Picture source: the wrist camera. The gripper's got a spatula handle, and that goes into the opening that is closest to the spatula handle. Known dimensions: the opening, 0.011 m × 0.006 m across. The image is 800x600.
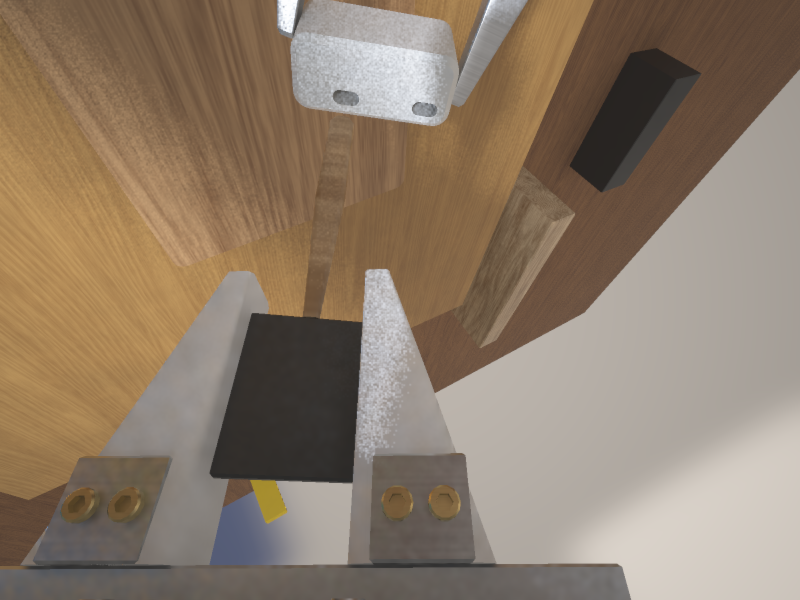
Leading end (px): (342, 119)
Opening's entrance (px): (345, 98)
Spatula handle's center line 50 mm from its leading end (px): (329, 201)
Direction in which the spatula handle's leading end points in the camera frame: [0.00, -0.81, 0.58]
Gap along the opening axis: 11.9 mm
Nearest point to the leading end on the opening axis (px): (343, 113)
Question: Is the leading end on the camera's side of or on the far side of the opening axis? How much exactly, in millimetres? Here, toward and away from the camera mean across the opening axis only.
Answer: Far side, 2.7 mm
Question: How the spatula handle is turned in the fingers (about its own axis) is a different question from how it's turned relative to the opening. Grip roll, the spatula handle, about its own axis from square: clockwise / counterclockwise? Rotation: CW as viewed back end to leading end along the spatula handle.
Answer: Clockwise
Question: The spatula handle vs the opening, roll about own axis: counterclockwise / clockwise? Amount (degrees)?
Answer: 0 deg
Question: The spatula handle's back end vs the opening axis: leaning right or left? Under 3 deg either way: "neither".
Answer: neither
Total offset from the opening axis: 2.7 mm
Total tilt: 0 deg
